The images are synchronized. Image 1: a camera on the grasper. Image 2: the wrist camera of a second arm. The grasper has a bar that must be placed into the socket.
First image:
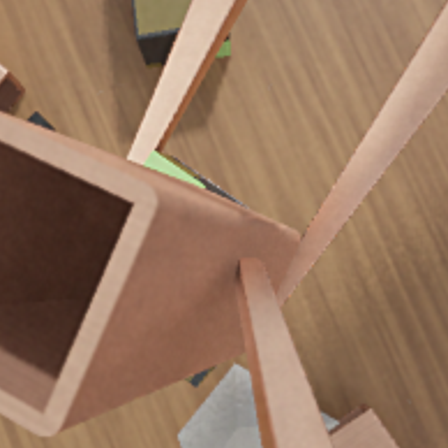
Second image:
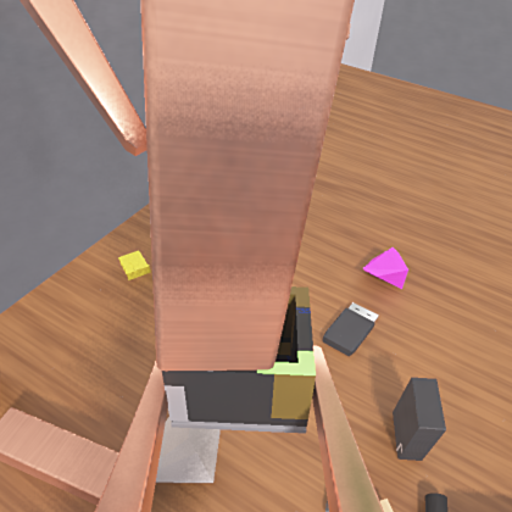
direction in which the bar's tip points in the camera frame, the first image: [0.32, -0.01, 0.95]
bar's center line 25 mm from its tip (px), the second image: (219, 250)
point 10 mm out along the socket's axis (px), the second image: (243, 294)
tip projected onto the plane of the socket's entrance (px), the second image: (213, 336)
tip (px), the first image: (215, 267)
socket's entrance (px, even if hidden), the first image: (174, 269)
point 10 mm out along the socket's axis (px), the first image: (164, 272)
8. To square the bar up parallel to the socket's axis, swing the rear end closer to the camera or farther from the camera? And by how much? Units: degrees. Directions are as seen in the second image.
0.9° farther
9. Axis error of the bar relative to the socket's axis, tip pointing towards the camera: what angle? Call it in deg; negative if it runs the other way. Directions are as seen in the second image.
-0.9
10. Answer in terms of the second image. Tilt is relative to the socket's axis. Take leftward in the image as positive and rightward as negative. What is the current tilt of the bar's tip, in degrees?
5.8°
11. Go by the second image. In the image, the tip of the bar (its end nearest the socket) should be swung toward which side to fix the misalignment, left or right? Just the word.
right
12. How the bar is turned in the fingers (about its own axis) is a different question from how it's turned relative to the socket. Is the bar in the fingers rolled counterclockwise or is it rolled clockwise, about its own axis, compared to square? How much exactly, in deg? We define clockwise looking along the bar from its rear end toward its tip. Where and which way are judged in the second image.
25.0° clockwise
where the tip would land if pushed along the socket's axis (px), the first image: (216, 266)
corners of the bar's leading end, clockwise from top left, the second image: (158, 297), (259, 299), (275, 369), (156, 371)
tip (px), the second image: (213, 331)
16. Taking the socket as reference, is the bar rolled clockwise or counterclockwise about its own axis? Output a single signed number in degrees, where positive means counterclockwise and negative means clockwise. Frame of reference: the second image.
10.2
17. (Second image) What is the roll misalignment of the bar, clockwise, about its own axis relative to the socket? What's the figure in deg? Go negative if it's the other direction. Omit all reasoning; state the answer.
-10.2
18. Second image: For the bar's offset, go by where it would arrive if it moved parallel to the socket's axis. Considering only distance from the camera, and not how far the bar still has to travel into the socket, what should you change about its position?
Move it farther from the camera
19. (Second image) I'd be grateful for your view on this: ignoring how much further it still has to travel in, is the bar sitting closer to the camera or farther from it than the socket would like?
closer
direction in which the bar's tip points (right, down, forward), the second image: [-0.13, 0.70, 0.70]
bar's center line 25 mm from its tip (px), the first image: (184, 266)
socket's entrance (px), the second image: (242, 323)
